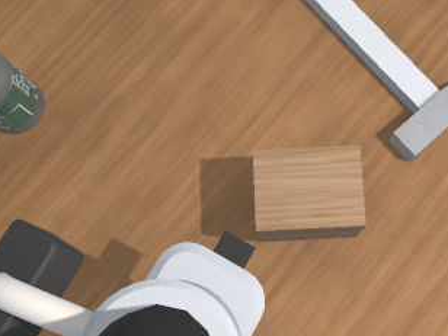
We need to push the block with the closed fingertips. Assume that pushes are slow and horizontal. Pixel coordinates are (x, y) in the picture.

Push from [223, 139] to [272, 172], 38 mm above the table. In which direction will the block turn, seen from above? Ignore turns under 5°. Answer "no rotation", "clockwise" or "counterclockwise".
no rotation

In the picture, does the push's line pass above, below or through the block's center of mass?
Through it

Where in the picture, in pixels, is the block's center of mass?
[307, 196]

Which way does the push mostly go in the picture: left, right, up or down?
right
